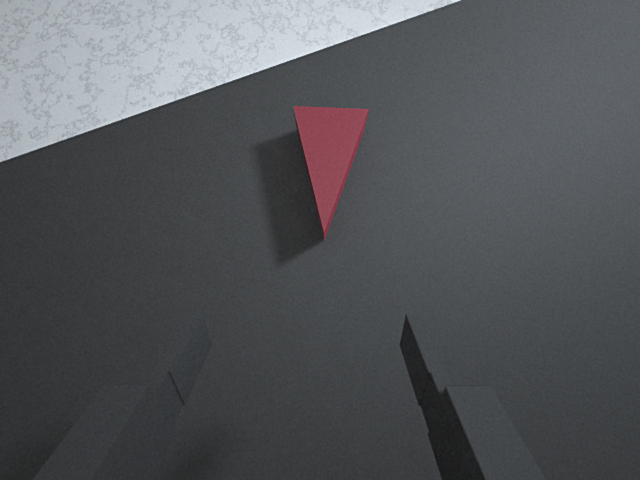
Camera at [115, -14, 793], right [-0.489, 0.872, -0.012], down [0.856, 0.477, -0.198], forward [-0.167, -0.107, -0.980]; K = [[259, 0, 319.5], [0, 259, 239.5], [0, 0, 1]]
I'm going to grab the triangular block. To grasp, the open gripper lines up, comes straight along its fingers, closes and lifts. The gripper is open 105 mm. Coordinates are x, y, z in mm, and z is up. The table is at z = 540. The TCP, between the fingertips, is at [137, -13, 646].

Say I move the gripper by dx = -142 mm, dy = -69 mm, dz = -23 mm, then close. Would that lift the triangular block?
No.

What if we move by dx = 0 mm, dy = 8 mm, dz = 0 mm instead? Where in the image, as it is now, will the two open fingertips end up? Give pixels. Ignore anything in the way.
[220, 337] and [415, 337]

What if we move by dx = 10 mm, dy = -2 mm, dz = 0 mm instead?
[194, 344] and [390, 344]

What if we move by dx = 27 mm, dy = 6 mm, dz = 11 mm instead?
[177, 390] and [396, 391]

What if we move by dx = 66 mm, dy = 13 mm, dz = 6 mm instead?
[146, 472] and [369, 473]

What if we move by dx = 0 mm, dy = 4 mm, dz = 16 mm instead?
[200, 338] and [419, 338]

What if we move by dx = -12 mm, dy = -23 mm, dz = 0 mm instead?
[185, 289] and [373, 289]
